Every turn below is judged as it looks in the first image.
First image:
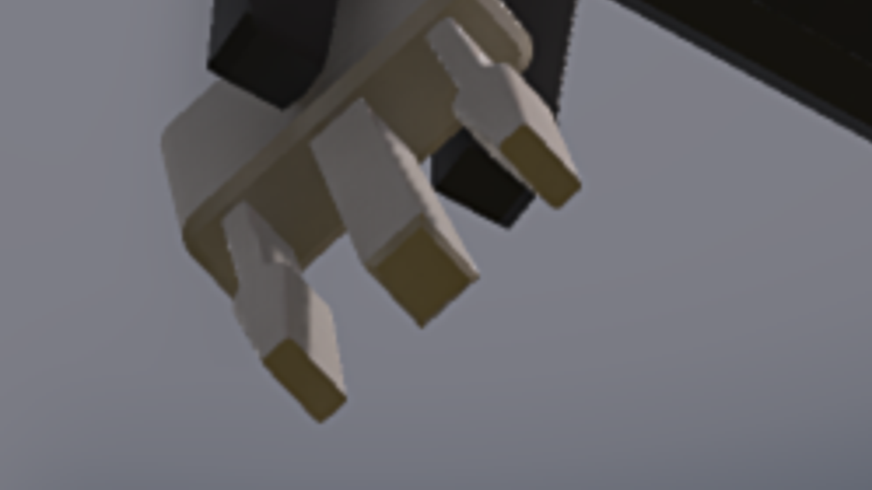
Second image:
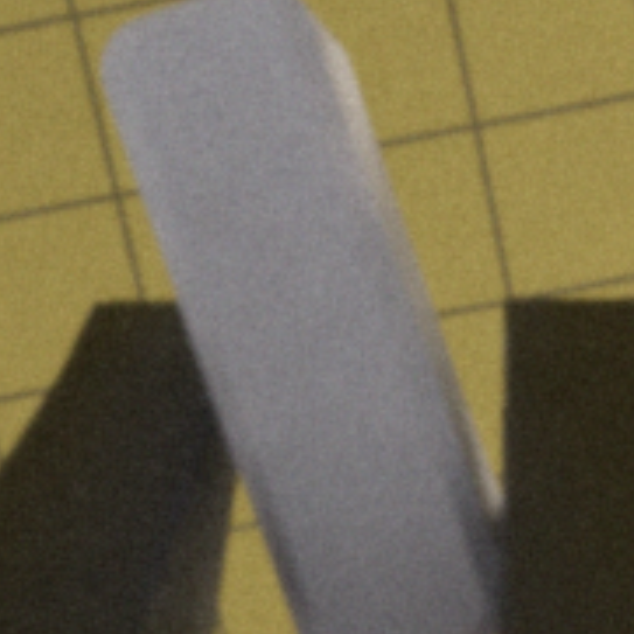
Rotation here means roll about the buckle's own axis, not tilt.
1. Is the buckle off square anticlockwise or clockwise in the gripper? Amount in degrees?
clockwise, 19 degrees
